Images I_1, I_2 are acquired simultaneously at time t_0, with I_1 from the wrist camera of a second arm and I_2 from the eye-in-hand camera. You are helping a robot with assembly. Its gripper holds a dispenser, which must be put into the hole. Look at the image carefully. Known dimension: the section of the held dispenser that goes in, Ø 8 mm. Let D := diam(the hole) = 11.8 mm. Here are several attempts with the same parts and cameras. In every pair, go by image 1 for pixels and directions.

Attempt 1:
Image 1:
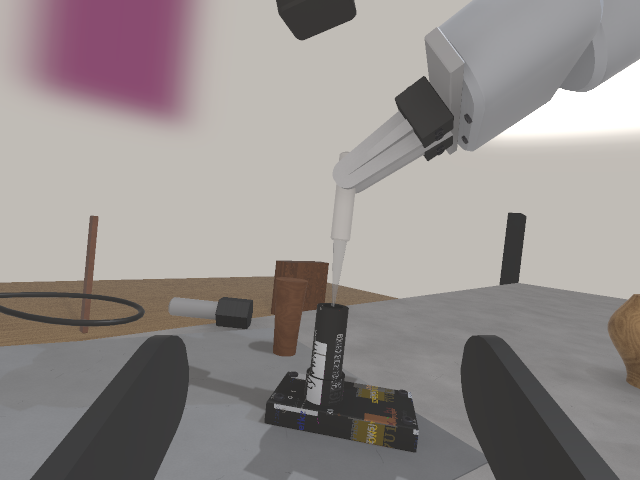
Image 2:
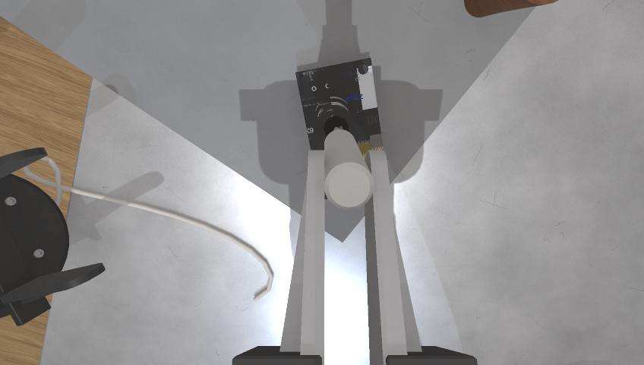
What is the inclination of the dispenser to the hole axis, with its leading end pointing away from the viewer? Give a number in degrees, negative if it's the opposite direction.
0

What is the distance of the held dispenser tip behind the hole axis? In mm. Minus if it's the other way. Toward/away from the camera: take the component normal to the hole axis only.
0.0

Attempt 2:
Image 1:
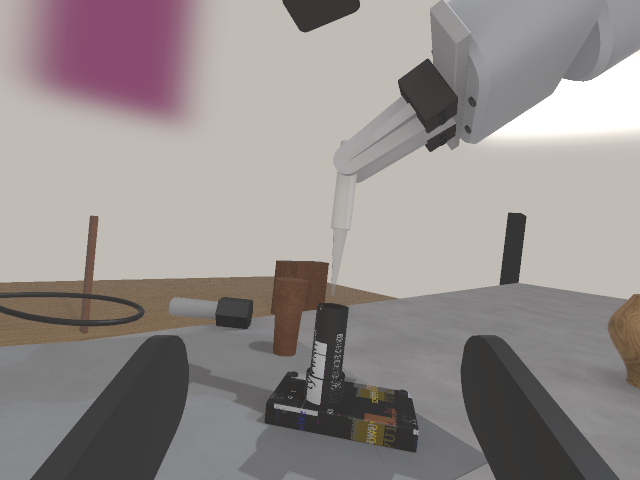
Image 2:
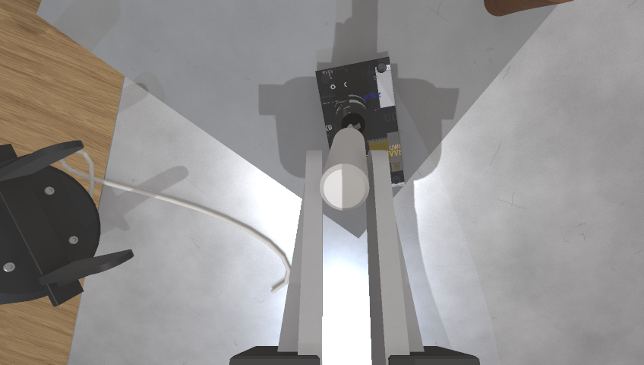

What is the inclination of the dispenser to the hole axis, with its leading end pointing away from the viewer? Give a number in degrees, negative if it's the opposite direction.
2

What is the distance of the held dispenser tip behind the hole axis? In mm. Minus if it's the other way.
-1.2

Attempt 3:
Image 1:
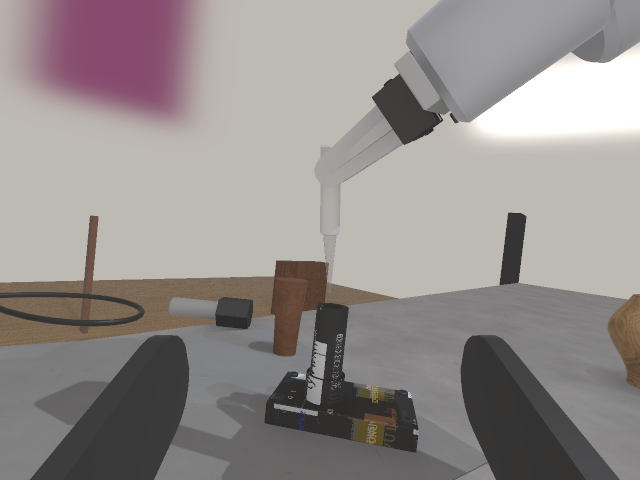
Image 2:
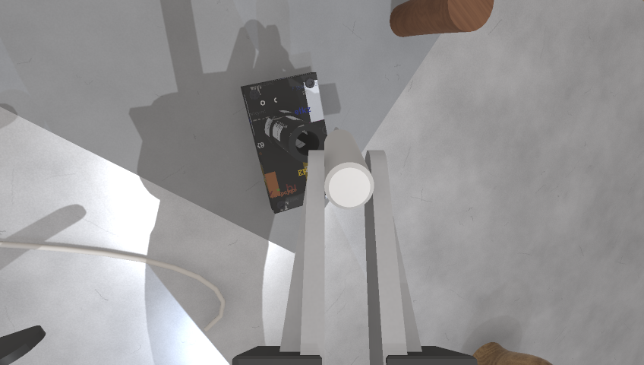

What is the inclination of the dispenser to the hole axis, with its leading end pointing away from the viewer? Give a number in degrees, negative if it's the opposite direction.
18

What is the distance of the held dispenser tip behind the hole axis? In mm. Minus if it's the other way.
14.0
